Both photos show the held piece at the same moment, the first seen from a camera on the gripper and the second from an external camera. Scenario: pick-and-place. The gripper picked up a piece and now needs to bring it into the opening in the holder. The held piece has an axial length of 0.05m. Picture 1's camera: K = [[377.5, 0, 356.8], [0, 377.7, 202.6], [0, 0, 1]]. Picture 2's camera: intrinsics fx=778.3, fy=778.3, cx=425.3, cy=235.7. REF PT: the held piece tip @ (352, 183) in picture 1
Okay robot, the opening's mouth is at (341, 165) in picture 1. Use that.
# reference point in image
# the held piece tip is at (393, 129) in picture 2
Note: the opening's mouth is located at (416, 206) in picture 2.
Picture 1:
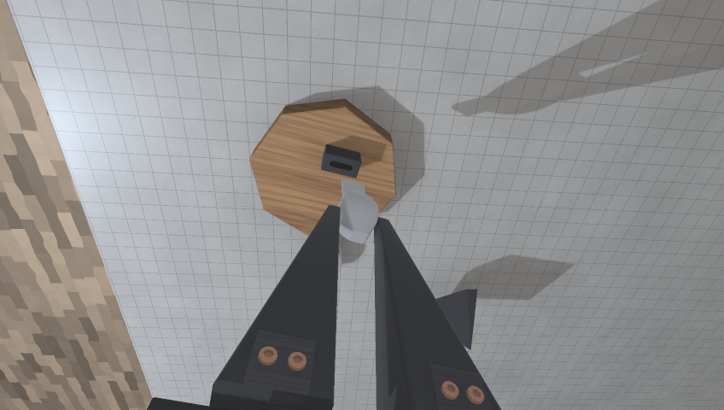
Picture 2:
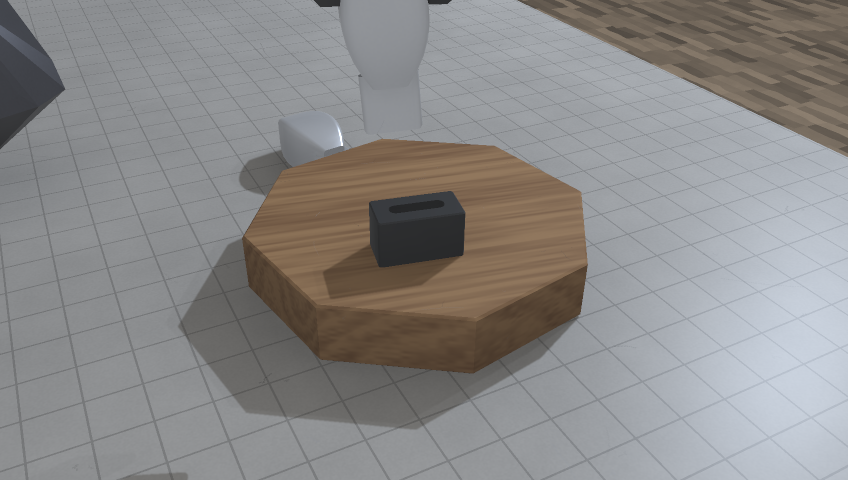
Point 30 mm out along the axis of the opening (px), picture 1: (341, 187)
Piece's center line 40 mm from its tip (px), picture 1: (357, 225)
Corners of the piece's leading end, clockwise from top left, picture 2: (366, 130), (420, 124), (421, 128), (366, 135)
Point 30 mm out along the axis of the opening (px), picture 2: (417, 110)
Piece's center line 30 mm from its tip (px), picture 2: (383, 16)
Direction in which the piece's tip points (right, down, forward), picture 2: [0.07, 0.87, 0.49]
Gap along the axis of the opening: 26.4 mm
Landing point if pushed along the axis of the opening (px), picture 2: (394, 214)
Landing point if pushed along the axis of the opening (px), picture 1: (351, 165)

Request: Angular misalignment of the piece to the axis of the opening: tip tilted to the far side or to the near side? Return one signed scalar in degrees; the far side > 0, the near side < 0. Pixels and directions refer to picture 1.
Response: -5

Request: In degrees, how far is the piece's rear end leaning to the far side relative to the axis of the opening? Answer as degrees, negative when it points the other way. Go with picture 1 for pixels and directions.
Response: 5

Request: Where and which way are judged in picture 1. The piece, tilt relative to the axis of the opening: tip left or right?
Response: Left

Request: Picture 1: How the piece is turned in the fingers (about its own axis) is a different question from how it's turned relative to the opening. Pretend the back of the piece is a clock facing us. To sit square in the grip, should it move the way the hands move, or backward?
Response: It should move backward, 7°.

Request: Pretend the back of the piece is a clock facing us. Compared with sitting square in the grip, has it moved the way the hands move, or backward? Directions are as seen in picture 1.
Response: It has moved the way the hands move, 7°.

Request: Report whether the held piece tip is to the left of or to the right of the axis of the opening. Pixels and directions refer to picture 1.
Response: Right

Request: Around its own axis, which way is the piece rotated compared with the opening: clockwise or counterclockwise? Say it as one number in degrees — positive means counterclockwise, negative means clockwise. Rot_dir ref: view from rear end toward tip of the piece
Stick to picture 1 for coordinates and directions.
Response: -7

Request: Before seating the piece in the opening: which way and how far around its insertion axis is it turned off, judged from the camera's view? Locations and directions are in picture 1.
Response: clockwise 7°

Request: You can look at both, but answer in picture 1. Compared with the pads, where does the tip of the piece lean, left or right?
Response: Left
